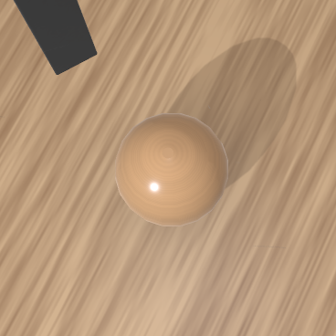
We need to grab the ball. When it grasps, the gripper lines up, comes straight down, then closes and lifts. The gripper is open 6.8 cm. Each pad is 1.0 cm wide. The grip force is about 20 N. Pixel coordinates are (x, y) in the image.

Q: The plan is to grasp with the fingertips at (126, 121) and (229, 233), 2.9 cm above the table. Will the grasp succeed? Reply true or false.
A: true
